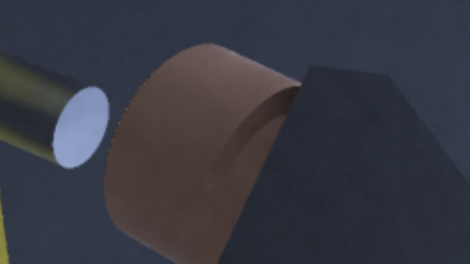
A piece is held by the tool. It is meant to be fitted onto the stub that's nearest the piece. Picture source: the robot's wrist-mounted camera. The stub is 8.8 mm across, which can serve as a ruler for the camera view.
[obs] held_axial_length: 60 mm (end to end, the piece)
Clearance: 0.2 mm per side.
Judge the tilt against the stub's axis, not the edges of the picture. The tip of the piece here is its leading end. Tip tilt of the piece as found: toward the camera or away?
As found, the tip is tilted 5° away from the camera.
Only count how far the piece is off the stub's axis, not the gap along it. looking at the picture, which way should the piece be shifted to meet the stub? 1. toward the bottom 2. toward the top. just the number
1
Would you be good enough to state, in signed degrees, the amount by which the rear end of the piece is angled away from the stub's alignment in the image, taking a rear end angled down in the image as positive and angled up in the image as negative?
+4°
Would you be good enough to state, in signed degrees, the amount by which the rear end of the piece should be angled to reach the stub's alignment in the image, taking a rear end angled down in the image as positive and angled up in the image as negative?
-4°
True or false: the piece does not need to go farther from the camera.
False
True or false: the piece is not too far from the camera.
True
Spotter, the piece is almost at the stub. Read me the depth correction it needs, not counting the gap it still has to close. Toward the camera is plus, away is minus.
-2.1 mm
